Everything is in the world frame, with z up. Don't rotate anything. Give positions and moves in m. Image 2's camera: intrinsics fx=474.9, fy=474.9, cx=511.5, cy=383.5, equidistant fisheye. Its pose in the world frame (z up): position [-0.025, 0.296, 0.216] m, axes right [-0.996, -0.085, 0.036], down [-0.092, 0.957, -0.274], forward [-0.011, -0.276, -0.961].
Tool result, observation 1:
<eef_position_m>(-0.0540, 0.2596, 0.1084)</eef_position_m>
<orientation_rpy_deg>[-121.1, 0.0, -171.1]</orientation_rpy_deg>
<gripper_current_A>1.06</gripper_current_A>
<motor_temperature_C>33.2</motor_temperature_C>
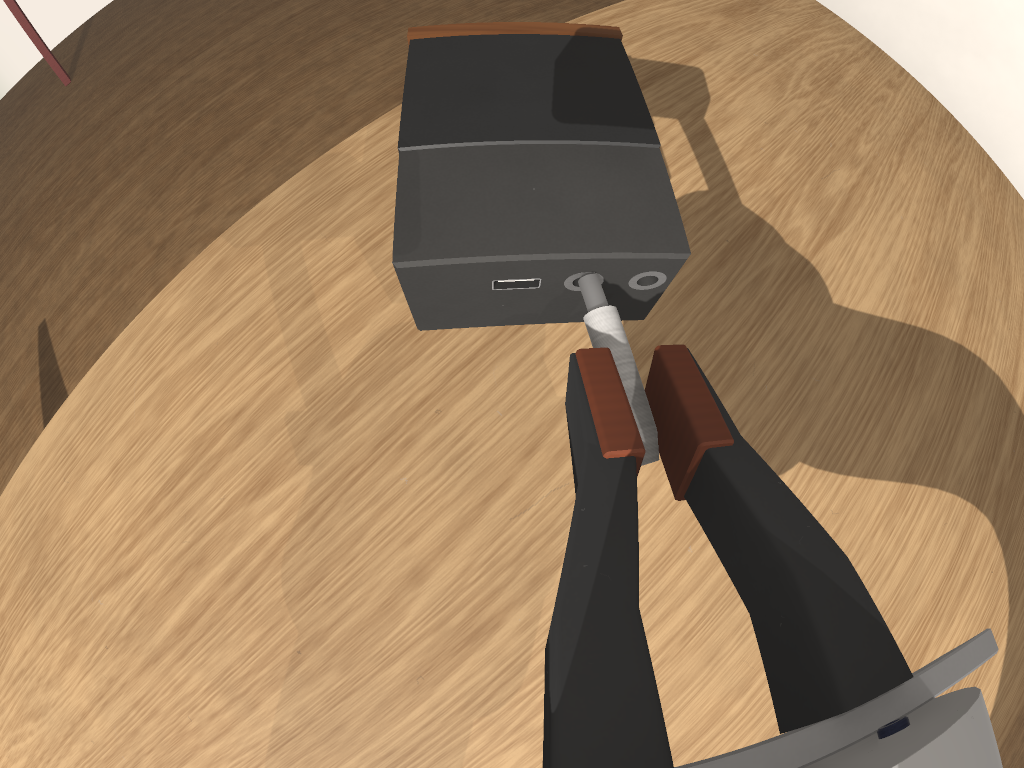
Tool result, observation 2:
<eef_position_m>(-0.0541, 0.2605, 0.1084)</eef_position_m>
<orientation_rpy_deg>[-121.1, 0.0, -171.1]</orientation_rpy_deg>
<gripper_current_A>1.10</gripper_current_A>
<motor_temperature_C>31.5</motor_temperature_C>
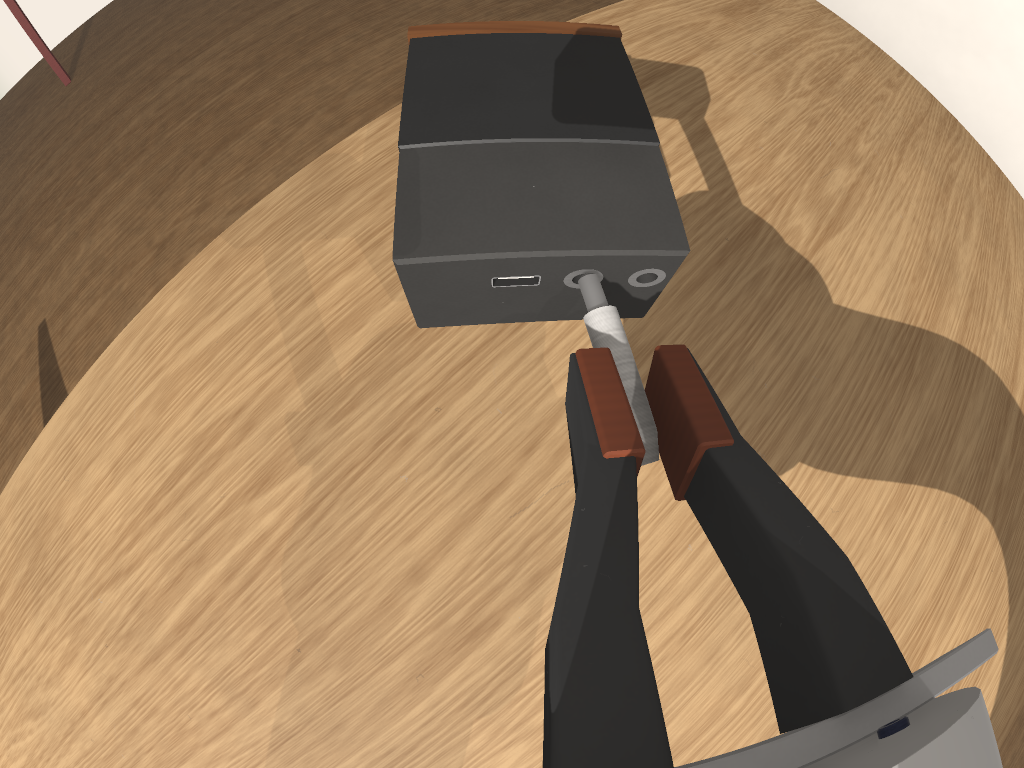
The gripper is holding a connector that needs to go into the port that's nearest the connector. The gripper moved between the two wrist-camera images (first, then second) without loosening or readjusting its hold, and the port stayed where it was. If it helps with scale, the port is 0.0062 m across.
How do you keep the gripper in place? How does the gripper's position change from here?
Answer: (0.0000, 0.0000, 0.0000)
